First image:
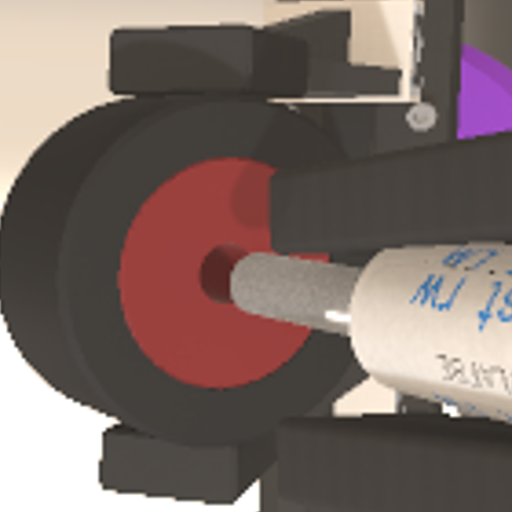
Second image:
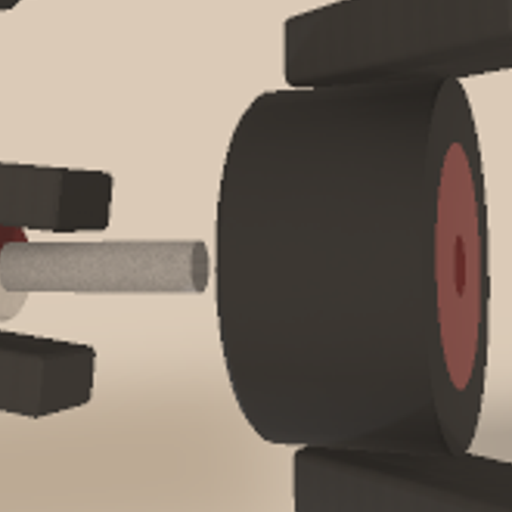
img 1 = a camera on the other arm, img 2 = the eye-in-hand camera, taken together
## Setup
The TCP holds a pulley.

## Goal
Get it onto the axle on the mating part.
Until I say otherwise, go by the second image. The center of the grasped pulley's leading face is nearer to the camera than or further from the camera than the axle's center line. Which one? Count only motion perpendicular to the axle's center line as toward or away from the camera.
Nearer
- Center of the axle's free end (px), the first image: (257, 283)
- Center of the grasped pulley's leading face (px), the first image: (227, 273)
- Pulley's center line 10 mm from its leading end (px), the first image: (181, 265)
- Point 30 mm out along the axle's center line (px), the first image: (123, 256)
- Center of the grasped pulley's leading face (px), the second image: (271, 266)
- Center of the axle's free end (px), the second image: (200, 266)
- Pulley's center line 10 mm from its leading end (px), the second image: (366, 266)
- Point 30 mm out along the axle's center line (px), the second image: (487, 265)
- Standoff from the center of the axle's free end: 8.6 mm
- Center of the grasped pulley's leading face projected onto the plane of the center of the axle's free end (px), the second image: (195, 266)
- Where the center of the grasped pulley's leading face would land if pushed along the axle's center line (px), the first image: (271, 282)
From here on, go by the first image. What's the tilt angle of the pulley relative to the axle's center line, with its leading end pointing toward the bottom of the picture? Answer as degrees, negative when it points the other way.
0.0
